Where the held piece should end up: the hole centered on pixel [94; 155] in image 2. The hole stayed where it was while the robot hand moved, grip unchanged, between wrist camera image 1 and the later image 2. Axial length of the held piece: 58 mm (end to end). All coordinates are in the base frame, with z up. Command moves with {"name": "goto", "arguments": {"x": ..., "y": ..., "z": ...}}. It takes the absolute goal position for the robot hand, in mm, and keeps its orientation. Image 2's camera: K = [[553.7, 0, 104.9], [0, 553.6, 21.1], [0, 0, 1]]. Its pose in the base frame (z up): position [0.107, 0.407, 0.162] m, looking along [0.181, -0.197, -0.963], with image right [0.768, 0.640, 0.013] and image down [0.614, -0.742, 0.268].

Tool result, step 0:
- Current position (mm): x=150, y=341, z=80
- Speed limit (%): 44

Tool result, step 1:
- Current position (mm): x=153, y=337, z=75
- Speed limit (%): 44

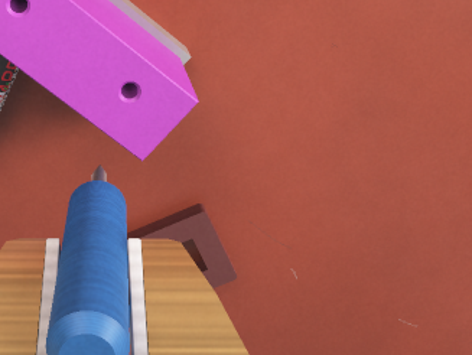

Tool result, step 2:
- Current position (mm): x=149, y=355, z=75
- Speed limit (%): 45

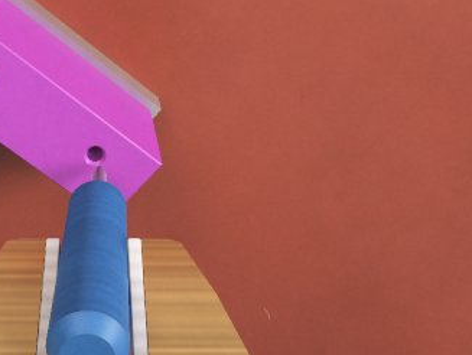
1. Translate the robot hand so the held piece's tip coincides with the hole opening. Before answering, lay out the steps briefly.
Now at x=149, y=355, z=75
Move by x=-2, y=1, z=-1
x: 149 - 2 = 147
y: 355 + 1 = 356
z: 75 - 1 = 74
Answer: {"name": "goto", "arguments": {"x": 147, "y": 356, "z": 74}}
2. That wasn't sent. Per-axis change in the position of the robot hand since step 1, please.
x=-4, y=18, z=0
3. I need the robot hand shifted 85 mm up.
{"name": "goto", "arguments": {"x": 149, "y": 355, "z": 160}}
